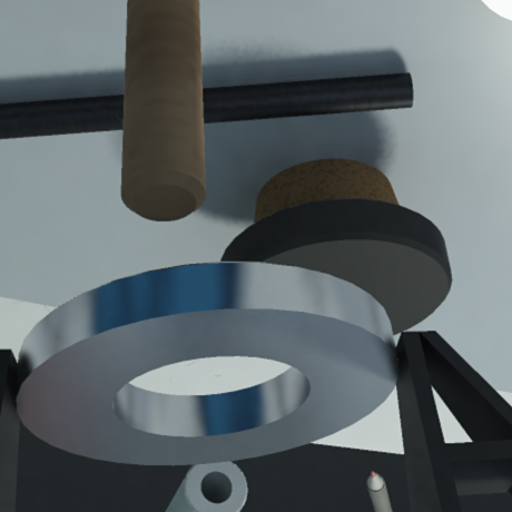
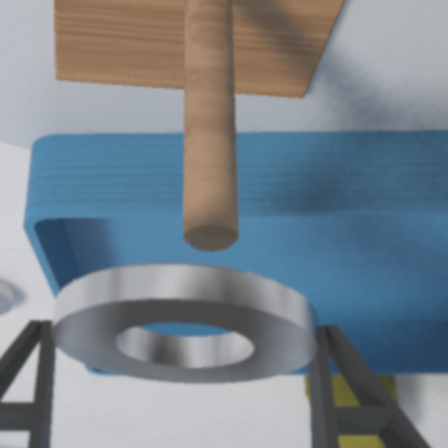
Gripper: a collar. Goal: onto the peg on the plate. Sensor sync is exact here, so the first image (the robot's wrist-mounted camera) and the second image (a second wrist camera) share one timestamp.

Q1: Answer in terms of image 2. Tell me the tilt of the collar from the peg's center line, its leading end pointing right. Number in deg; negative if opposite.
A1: 2.7
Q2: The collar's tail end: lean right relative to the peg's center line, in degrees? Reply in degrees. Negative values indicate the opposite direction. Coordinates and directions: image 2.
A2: -2.7
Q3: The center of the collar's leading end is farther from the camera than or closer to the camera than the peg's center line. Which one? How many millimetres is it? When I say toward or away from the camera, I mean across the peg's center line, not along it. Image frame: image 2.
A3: 6.5 mm closer
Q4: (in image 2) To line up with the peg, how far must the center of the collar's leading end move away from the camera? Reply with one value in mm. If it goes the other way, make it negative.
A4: 6.5
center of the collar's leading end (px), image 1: (209, 356)
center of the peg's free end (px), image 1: (163, 203)
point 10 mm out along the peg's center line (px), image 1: (163, 294)
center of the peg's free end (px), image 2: (211, 243)
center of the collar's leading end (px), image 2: (185, 314)
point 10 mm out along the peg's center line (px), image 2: (211, 308)
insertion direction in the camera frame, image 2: [0.00, -0.87, 0.49]
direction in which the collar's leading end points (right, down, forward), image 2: [0.05, -0.87, 0.49]
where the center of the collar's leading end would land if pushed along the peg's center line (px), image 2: (186, 223)
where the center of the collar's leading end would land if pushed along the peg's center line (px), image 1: (205, 237)
